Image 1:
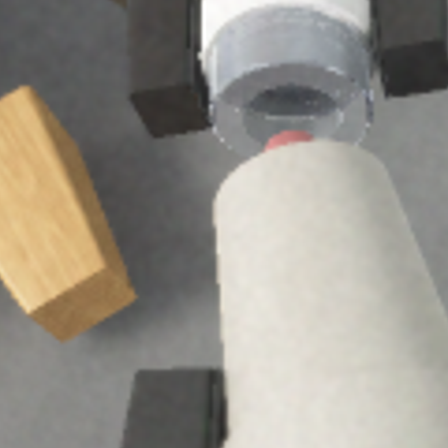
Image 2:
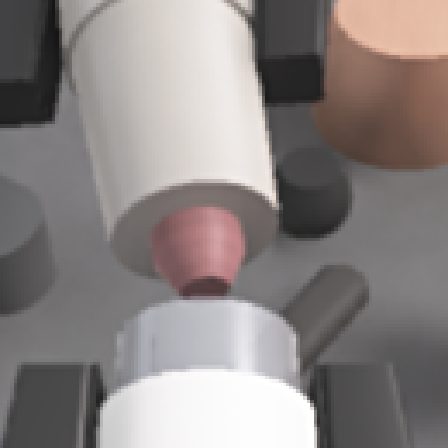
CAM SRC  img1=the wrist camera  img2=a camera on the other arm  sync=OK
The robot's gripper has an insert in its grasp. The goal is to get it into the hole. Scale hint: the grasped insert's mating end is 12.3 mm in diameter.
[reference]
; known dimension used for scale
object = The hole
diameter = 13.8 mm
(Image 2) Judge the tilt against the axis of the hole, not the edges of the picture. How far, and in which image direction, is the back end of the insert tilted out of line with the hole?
9° to the left
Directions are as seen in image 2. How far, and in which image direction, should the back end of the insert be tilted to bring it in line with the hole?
9° to the right
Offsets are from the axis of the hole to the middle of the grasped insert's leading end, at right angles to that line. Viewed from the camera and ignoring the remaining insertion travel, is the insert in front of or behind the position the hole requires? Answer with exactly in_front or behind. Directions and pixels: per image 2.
in_front
